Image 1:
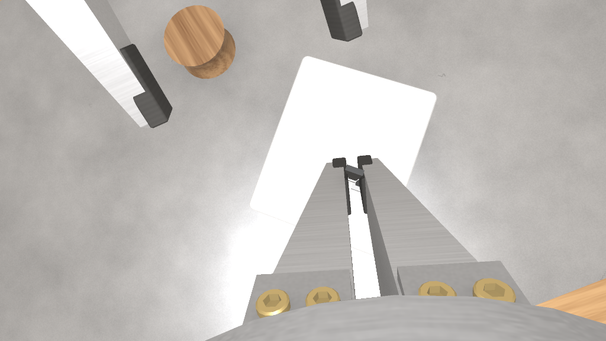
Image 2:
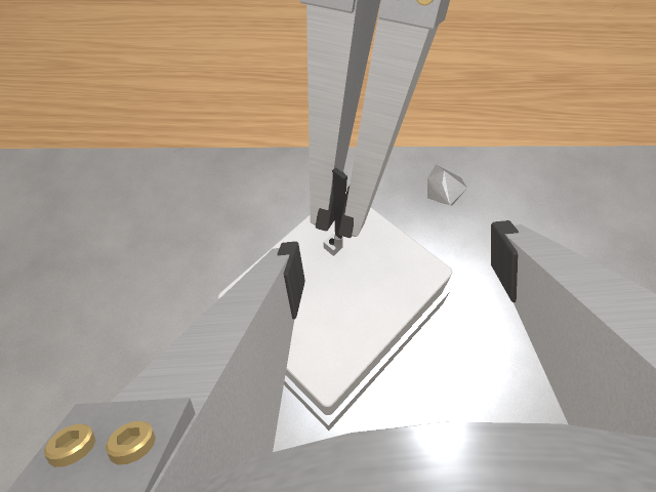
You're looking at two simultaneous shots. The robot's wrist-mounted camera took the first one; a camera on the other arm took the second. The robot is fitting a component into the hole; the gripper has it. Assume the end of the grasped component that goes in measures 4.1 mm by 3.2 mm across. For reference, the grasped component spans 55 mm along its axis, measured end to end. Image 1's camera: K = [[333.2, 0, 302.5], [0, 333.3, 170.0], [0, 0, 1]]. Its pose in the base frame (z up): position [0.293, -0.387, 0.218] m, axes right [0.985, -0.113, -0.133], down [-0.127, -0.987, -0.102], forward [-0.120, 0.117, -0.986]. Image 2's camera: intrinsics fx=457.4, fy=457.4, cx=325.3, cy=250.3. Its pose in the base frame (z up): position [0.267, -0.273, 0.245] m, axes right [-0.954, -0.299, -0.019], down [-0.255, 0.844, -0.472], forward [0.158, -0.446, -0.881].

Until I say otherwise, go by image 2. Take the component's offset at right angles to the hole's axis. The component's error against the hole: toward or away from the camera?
Toward
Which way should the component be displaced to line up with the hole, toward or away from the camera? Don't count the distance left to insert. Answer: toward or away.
away
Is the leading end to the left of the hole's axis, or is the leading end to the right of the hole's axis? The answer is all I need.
Right
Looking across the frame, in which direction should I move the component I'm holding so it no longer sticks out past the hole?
To the left.
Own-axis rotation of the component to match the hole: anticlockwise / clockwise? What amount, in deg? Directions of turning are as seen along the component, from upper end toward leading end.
Unclear from this view: somewhere between 20° clockwise and 9° anticlockwise. A closer look or another angle would help.
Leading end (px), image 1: (352, 179)
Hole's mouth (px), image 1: (359, 184)
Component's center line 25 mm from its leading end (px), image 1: (353, 176)
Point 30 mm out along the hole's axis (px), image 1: (362, 179)
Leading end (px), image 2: (338, 245)
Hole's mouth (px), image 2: (333, 241)
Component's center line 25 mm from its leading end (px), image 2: (339, 216)
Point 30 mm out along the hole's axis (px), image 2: (332, 207)
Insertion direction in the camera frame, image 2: [0.02, 0.47, 0.88]
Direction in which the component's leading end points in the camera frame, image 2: [0.01, 0.49, 0.87]
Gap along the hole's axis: 2.3 mm
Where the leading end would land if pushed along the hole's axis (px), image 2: (338, 247)
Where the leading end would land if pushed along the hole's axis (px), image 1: (352, 180)
